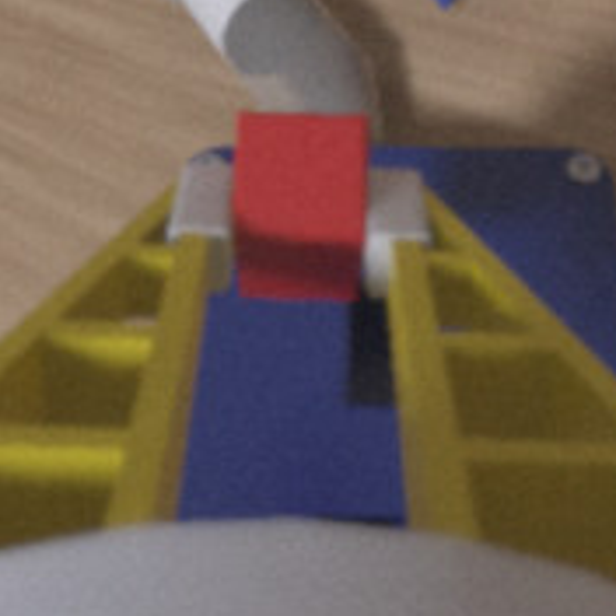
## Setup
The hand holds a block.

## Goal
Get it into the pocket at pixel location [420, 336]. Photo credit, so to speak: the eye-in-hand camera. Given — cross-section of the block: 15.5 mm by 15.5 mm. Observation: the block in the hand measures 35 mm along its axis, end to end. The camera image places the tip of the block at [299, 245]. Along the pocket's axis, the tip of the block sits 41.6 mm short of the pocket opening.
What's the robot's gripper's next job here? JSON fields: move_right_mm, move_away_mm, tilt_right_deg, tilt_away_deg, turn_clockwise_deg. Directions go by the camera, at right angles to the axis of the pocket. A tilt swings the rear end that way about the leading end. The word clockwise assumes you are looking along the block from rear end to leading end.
{"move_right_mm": 18.0, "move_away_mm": 5.2, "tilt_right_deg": -3, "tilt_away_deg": 15, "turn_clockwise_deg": 0}
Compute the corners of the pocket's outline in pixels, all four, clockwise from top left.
[350, 272], [489, 274], [494, 404], [348, 401]
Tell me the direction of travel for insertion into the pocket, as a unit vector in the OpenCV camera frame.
[0.06, 0.51, 0.86]
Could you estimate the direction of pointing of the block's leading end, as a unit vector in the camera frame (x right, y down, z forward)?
[0.01, 0.27, 0.96]
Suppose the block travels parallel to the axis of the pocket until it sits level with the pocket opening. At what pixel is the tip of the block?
[310, 366]
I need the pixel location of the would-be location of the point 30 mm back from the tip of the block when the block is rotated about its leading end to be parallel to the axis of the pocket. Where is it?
[288, 127]
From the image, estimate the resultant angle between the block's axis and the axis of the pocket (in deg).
15°
